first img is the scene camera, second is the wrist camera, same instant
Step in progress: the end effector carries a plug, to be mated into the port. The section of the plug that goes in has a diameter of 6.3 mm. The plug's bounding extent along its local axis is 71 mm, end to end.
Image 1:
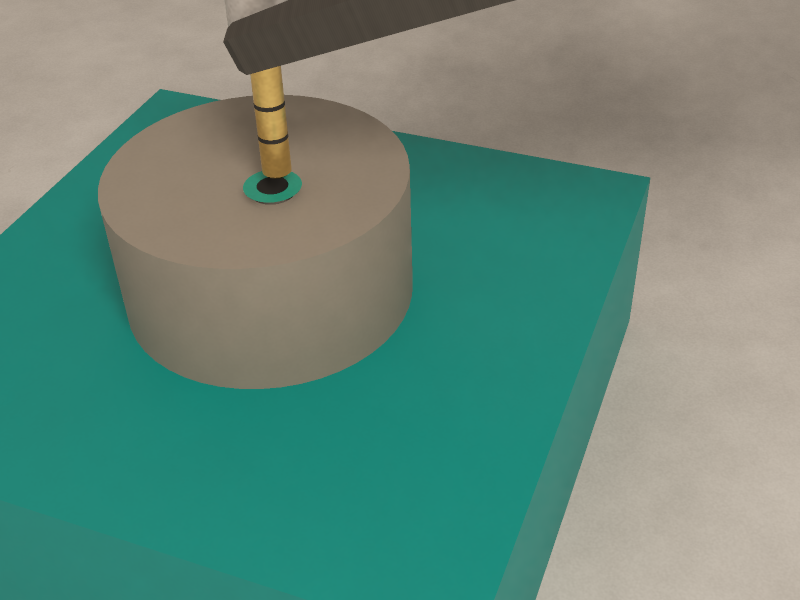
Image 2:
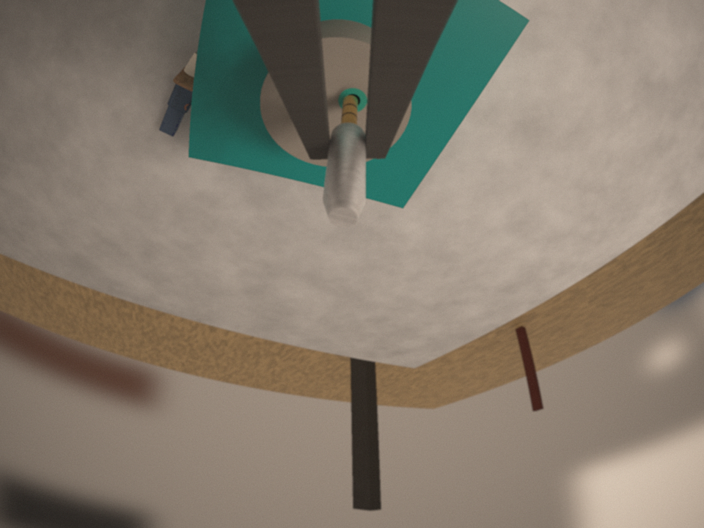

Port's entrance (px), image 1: (272, 185)
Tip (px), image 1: (277, 173)
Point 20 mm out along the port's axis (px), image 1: (262, 104)
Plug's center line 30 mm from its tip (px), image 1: (262, 43)
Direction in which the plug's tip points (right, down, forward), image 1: [0.03, 0.79, 0.61]
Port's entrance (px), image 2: (352, 100)
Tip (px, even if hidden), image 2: (350, 100)
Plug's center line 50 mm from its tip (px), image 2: (345, 170)
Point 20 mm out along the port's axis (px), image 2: (353, 122)
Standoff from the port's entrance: 2.3 mm
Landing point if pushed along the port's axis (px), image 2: (350, 98)
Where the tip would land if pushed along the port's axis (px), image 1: (278, 182)
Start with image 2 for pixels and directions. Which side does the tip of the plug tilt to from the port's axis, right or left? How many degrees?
Right, 2°
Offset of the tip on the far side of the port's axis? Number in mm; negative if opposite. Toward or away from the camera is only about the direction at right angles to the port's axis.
-1.2
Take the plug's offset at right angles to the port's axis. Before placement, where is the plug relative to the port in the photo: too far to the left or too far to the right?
It's too far to the left.
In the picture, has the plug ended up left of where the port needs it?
Yes
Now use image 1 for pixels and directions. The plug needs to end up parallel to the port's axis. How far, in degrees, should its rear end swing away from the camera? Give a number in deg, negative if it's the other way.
-2
